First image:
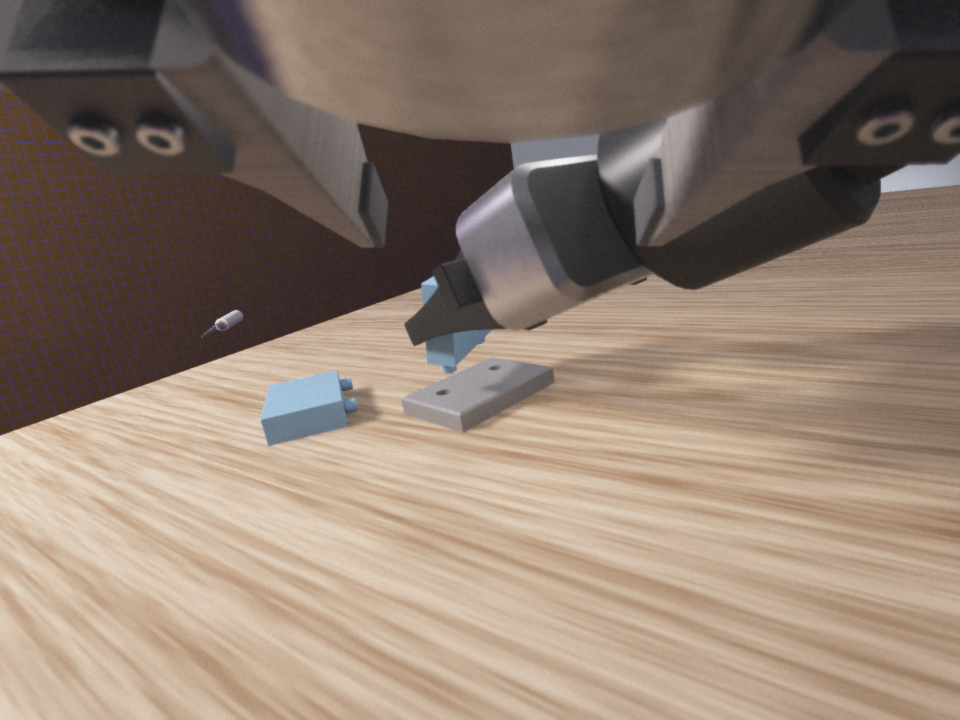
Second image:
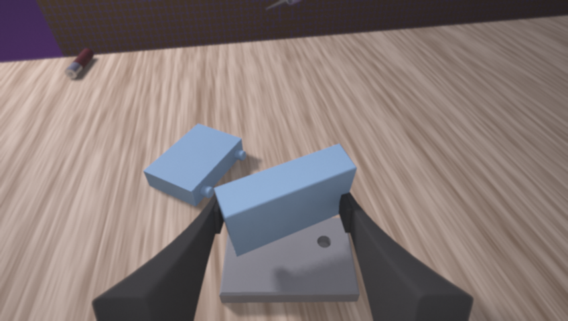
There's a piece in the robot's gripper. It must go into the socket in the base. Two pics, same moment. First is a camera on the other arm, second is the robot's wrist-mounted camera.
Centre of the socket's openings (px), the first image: [470, 379]
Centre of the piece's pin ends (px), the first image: [464, 355]
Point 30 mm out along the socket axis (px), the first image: [461, 322]
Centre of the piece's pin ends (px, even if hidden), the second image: [286, 227]
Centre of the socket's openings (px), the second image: [288, 241]
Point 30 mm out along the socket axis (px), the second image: [289, 205]
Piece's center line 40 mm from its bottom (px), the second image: [287, 183]
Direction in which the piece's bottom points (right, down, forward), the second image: [-0.01, 0.60, 0.80]
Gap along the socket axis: 13.3 mm
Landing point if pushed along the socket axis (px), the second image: [285, 242]
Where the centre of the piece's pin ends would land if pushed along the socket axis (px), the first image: [468, 380]

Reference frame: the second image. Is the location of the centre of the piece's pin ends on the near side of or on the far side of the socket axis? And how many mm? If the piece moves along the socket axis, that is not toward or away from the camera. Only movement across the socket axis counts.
Near side, 0.4 mm

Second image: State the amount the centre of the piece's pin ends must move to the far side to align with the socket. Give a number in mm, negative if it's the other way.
0.4

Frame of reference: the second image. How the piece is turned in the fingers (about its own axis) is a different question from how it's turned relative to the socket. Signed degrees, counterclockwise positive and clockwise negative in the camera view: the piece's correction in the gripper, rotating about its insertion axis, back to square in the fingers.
-24°

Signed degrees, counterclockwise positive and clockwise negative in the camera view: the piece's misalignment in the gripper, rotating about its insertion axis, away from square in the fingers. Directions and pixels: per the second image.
24°

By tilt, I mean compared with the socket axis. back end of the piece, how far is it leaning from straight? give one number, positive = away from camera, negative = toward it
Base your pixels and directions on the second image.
-9°

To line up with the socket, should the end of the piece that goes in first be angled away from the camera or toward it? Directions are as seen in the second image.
toward

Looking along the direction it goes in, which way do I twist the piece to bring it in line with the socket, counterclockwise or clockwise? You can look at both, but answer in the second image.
Twist it 24° clockwise.

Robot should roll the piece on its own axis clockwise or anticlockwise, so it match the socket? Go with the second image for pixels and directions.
clockwise
